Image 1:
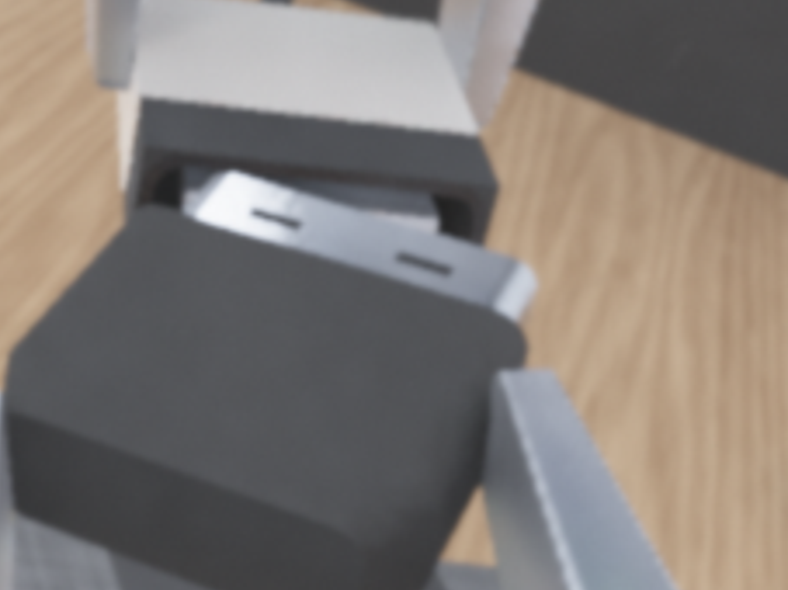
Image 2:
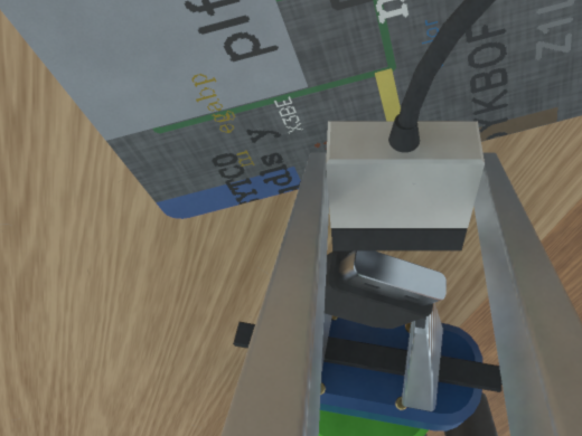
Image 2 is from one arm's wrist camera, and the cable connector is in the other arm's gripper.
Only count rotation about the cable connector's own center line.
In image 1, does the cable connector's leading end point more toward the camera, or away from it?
away

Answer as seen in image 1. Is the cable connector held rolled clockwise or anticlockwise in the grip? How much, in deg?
clockwise, 3°

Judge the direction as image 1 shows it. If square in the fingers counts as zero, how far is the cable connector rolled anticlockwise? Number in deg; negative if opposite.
-3

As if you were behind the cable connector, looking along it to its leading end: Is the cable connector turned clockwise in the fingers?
yes
